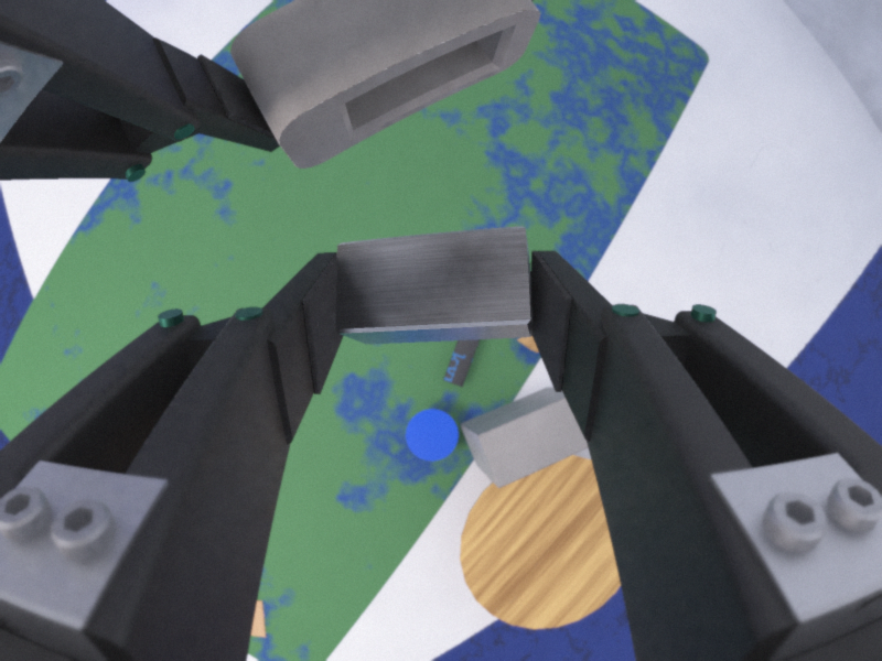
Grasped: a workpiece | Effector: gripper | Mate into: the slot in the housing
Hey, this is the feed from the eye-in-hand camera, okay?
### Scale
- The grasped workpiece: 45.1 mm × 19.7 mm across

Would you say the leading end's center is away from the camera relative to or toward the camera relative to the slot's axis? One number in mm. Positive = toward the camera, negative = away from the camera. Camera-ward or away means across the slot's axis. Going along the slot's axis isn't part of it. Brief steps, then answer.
Leading end at [436, 246], slot at [429, 82]
Gap along the axis ≈ 39.5 mm
Pushed straight in, it lands at [360, 119]
Its miss has a component of 4.3 px toward the camera
Scale that way ≈ 1.43 px/mm
Offset = 4.3 / 1.43 = 3.0 mm
So: 3.0
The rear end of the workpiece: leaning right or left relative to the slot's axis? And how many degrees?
left, 27 degrees
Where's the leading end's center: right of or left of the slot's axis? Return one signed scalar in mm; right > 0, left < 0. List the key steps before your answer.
Leading end at [436, 246], slot at [429, 82]
Gap along the axis ≈ 39.5 mm
Pushed straight in, it lands at [360, 119]
Its miss has a component of 78.3 px left
Scale that way ≈ 3.79 px/mm
Offset = 78.3 / 3.79 = 20.7 mm
So: -20.7
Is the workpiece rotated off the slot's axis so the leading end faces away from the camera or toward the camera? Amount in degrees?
away, 19 degrees
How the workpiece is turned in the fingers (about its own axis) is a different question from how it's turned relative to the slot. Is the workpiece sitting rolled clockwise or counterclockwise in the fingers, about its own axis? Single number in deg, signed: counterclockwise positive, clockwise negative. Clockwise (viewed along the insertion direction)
13
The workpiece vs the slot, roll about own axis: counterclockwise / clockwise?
counterclockwise
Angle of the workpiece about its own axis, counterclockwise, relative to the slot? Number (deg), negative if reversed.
13
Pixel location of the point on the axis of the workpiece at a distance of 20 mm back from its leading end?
[437, 325]
